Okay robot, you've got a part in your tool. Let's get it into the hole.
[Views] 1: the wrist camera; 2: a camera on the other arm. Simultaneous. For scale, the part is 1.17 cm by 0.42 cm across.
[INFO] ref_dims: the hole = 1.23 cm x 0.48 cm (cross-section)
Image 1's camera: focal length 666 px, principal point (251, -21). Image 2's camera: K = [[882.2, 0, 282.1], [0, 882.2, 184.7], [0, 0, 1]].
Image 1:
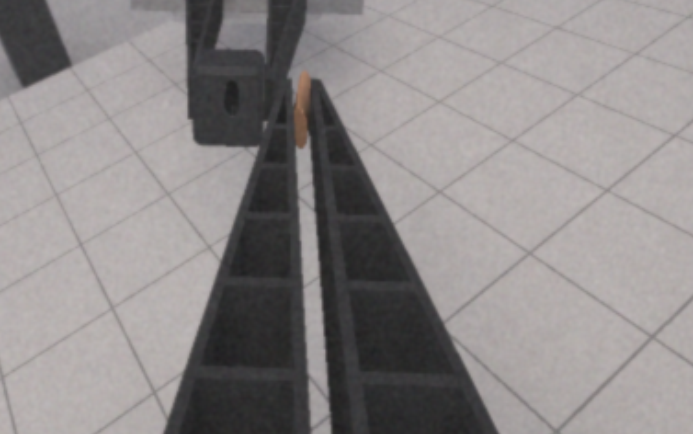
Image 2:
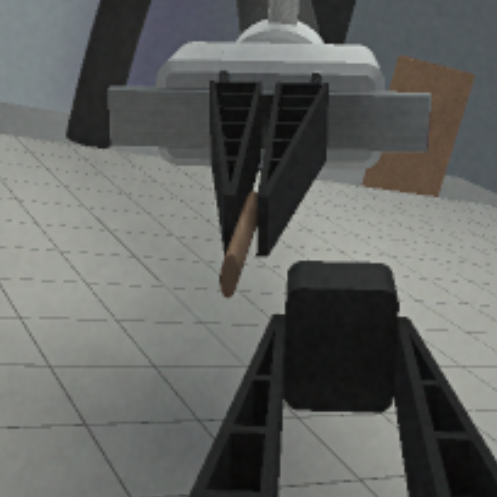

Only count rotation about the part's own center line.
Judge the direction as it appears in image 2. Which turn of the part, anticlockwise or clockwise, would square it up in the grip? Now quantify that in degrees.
6° anticlockwise
